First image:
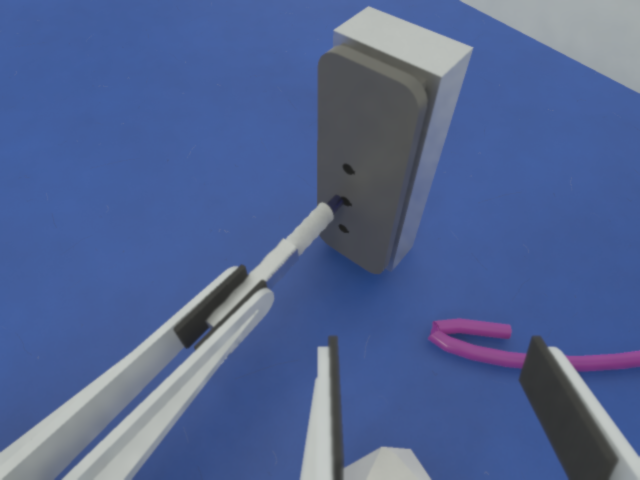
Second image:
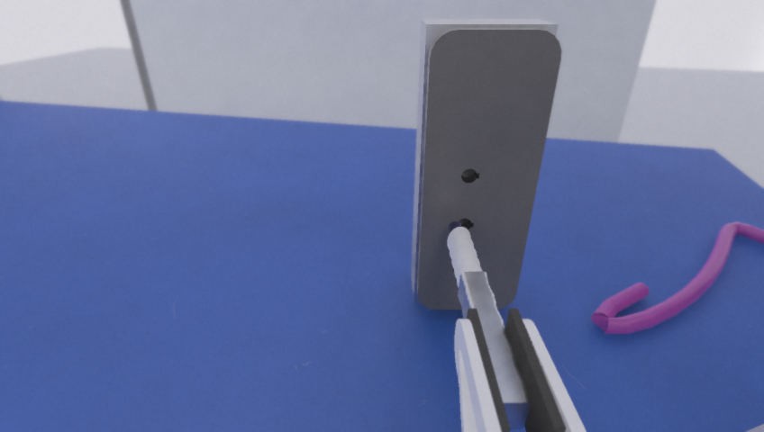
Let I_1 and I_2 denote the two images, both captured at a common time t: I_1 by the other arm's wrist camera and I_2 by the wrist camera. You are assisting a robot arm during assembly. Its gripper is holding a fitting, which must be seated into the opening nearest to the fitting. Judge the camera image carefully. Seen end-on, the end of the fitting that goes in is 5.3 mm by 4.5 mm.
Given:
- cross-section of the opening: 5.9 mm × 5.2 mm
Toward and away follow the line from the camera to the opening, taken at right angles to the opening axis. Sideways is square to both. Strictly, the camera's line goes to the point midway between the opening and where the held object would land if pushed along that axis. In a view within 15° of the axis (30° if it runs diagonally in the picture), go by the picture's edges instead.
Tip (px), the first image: x=338, y=198
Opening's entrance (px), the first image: x=345, y=201
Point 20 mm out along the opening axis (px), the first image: x=314, y=231
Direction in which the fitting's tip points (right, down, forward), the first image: [0.61, -0.67, 0.42]
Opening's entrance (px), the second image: x=464, y=224
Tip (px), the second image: x=454, y=226
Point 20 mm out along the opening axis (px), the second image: x=474, y=257
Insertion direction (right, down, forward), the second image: [0.00, -0.48, 0.88]
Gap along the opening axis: 0.3 mm
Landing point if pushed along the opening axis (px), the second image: x=454, y=226
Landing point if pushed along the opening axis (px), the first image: x=338, y=198

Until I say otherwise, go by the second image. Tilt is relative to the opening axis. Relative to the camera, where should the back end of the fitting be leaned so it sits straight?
Toward the camera

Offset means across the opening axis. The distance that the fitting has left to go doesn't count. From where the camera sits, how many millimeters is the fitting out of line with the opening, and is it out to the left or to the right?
3.3 mm, to the left
